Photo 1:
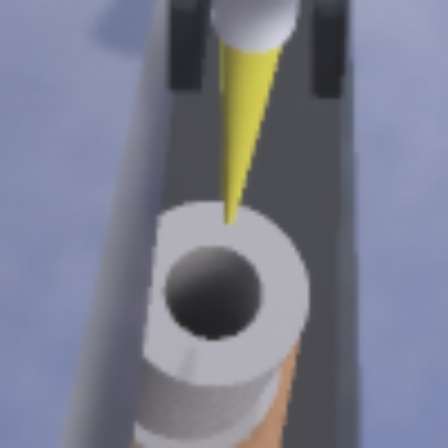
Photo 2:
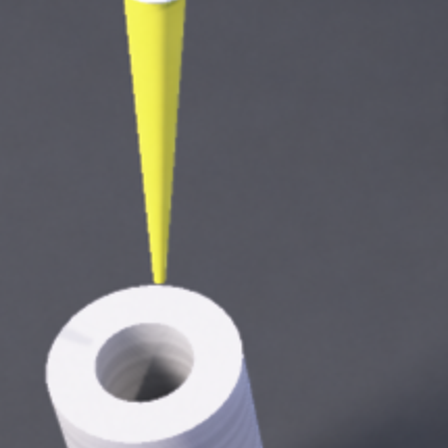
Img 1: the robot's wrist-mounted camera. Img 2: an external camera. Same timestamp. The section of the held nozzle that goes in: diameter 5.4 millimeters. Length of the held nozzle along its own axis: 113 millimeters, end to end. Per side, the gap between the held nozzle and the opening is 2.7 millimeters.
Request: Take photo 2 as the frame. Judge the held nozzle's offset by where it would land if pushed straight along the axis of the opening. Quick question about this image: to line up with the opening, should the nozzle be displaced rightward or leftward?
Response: It should be displaced leftward.

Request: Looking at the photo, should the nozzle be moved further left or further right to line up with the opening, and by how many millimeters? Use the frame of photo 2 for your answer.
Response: Further left, 4 mm

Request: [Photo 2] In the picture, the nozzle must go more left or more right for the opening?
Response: More left

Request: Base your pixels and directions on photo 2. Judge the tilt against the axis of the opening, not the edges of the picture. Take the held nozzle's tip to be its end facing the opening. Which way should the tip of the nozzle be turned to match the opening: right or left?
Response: Right

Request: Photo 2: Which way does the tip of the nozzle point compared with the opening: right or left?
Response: Left

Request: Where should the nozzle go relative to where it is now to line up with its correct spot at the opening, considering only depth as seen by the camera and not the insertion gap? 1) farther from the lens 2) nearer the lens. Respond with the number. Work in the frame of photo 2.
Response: 1

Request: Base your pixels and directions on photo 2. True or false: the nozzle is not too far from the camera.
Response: True
